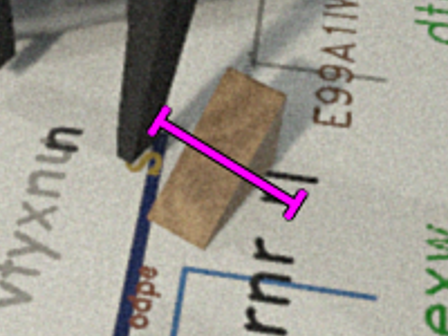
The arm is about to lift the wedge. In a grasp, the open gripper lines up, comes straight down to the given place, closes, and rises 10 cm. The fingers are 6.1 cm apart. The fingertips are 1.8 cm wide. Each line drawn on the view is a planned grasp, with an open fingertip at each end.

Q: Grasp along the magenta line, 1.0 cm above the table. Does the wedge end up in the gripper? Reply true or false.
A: true
